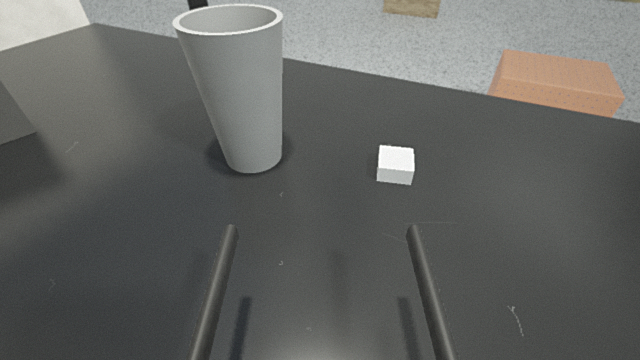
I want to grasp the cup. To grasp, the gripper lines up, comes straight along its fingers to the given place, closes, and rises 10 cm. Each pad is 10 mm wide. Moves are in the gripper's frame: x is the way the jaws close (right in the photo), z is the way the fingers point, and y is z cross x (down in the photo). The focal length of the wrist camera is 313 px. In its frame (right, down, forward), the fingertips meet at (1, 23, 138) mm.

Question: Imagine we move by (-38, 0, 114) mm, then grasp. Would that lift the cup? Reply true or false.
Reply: false

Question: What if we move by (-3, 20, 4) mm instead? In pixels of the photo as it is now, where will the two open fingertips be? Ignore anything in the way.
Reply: (241, 250) and (390, 250)

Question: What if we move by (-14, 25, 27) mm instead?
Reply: (230, 220) and (363, 220)
